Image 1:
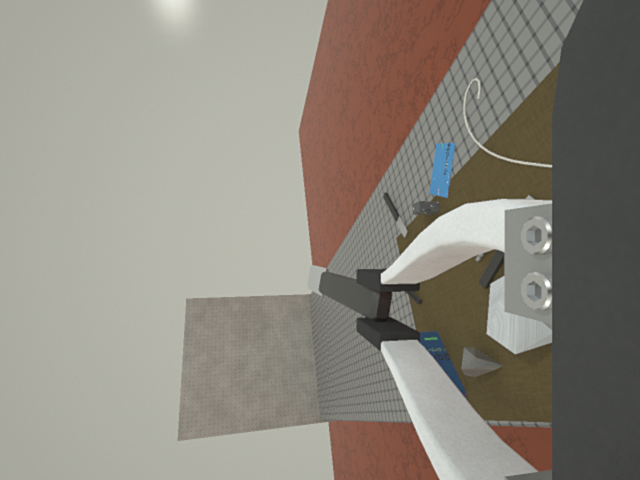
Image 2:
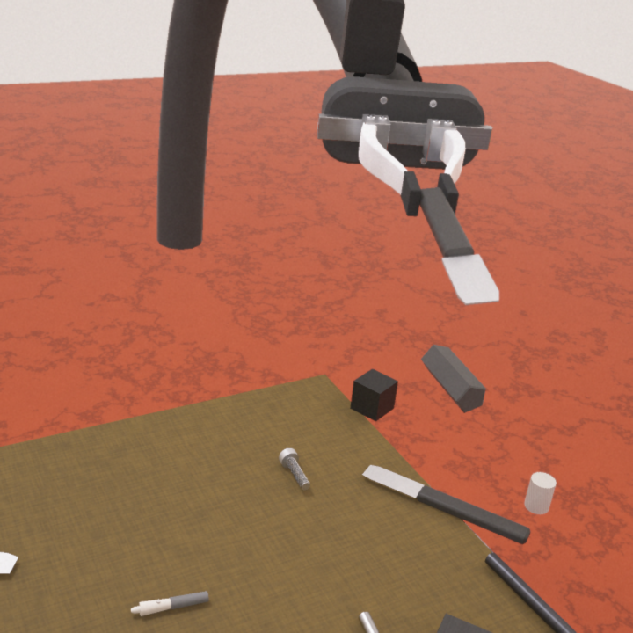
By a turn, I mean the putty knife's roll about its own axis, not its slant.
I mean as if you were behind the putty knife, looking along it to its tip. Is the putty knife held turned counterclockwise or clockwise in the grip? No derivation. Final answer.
clockwise
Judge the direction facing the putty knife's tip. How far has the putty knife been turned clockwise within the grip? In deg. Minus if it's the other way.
-10
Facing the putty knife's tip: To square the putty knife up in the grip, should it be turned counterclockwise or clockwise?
clockwise
